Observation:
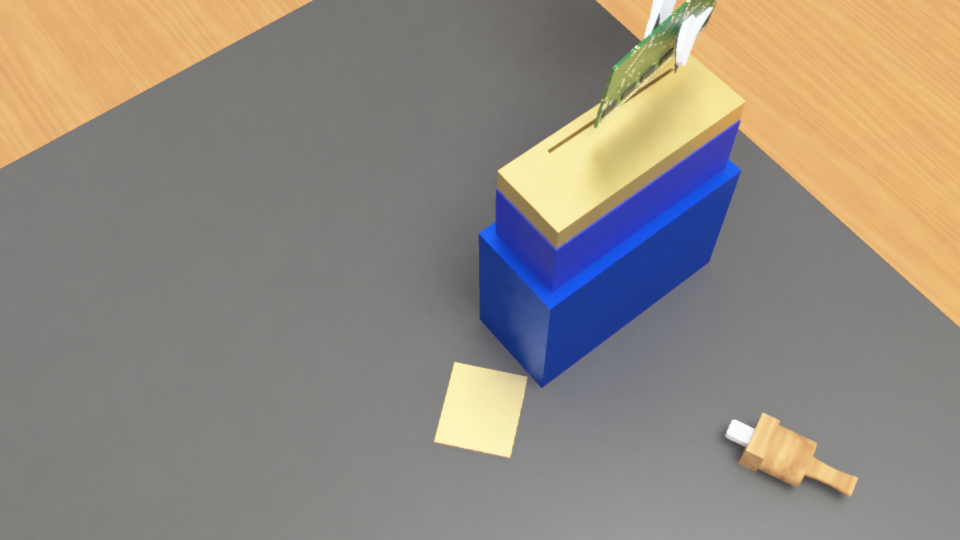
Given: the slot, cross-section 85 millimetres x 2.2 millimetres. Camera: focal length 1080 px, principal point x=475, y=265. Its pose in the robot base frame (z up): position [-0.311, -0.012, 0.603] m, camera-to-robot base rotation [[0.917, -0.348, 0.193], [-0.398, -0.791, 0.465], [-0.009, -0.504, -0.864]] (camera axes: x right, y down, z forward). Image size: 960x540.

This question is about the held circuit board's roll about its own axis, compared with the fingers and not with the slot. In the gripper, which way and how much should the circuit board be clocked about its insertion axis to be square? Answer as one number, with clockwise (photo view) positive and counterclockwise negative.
-26°
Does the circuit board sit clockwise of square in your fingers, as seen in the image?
Yes
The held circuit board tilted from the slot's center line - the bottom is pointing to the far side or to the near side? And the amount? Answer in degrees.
far side, 8 deg
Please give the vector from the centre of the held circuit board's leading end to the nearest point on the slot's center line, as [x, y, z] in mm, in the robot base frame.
[-21.1, -2.2, 0.0]
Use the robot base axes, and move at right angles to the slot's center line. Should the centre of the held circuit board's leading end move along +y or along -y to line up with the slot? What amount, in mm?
-y, 2.2 mm
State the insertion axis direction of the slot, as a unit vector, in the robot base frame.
[0.00, 0.00, -1.00]
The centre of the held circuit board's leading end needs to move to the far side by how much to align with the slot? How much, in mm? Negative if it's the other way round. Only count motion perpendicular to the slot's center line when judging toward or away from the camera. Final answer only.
-14.0
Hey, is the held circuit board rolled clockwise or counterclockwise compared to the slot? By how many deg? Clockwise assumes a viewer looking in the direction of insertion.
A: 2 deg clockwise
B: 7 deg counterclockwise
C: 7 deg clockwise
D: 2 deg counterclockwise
B
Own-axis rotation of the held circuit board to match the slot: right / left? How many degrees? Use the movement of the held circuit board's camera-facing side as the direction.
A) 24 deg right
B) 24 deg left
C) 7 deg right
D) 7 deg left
D
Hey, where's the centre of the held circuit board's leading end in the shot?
x=650, y=76
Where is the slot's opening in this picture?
x=612, y=108
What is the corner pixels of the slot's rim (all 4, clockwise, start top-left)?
x=549, y=148, x=669, y=68, x=672, y=70, x=552, y=151
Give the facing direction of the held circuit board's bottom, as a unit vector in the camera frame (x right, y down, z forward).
[-0.05, 0.37, 0.93]
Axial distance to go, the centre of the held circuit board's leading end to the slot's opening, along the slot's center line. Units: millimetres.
12.8 mm
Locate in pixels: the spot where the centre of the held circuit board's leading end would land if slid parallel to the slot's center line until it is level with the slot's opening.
x=647, y=92
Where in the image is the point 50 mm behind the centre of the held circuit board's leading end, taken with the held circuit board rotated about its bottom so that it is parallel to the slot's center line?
x=664, y=5
